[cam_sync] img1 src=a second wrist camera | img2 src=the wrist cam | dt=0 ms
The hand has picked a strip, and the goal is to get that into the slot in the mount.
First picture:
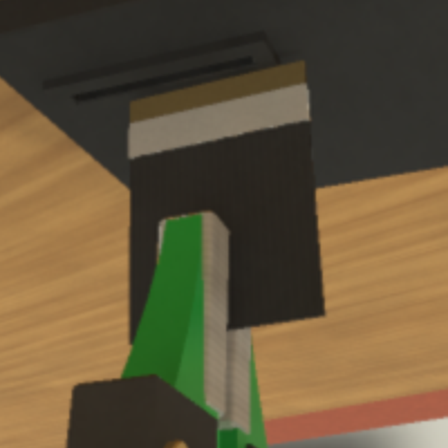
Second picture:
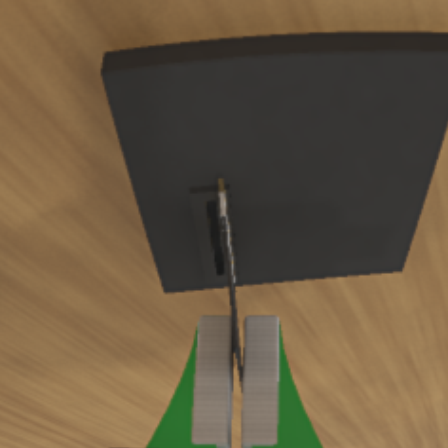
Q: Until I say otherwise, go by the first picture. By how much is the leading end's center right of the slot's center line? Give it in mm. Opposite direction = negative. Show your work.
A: Leading end at (214, 83), slot at (160, 81)
Gap along the axis ≈ 0.5 mm
Pushed straight in, it lands at (214, 80)
Its miss has a component of 54.0 px right
Scale that way ≈ 6.48 px/mm
Offset = 54.0 / 6.48 = 8.3 mm
Final answer: 8.3

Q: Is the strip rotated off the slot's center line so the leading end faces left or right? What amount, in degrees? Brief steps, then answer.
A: Leading end at (214, 83)
20 mm back along its center line: (219, 200)
If it were straight, that would be at (216, 200)
The difference has a component of 3.1 px right
At about 6.85 px/mm, that's 3.1 / 6.85 = 0.5 mm
Its tail end leans asin(0.5 / 20) = 1° that way, so its leading end points left
Final answer: Left, 1 degree

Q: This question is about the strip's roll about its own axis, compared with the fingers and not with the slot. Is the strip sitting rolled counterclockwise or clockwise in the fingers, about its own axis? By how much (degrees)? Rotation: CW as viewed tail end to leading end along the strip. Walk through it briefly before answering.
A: Across its leading end, its midline runs from (132, 103) to (302, 62)
Square in the fingers, that would run from (132, 102) to (302, 62)
So it's rolled about 0°
Final answer: 0 degrees
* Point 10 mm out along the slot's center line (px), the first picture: (159, 138)
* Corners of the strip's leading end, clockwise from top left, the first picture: (130, 101), (301, 60), (303, 64), (133, 104)
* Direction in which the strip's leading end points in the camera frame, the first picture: [-0.05, -0.93, 0.37]
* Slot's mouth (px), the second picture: (216, 241)
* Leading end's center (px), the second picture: (226, 222)
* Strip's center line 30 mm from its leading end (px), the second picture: (236, 338)
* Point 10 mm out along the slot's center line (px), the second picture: (218, 276)
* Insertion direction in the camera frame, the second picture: [-0.11, -0.88, 0.46]
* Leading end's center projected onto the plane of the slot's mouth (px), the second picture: (226, 220)

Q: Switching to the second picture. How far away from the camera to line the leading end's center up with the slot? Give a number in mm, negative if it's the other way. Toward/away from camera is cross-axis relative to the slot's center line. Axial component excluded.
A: 7.9
